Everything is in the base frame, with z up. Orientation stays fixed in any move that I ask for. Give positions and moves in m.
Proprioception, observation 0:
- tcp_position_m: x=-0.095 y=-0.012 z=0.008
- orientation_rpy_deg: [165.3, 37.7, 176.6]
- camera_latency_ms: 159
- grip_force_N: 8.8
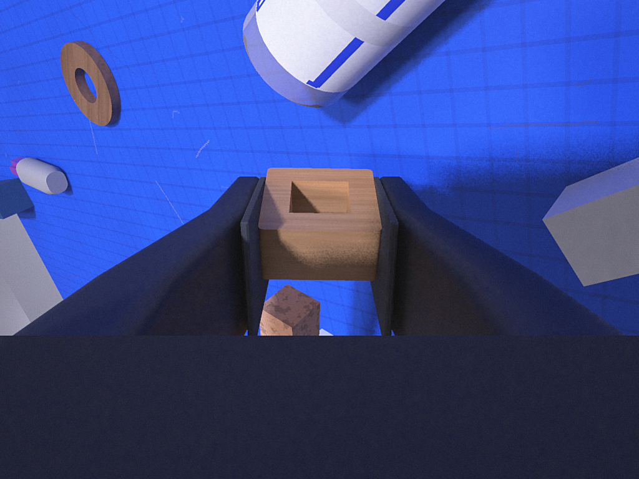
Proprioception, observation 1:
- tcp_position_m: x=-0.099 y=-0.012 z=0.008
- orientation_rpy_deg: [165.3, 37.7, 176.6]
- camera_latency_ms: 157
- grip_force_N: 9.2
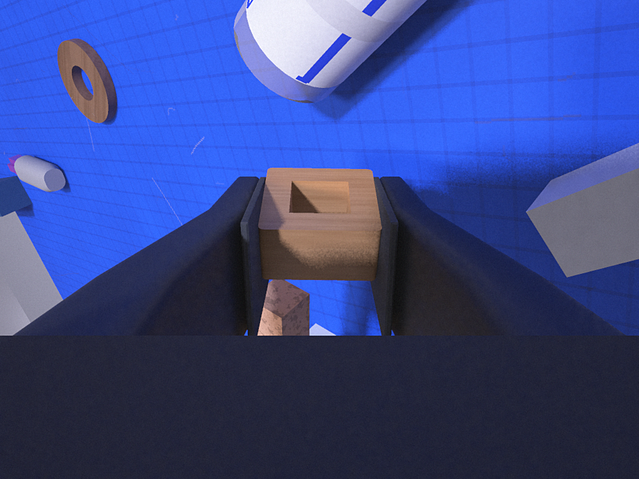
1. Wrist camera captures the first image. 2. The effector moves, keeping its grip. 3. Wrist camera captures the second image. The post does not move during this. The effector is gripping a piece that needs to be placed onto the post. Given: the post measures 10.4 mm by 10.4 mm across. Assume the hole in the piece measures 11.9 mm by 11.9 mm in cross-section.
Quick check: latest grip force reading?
9.2 N
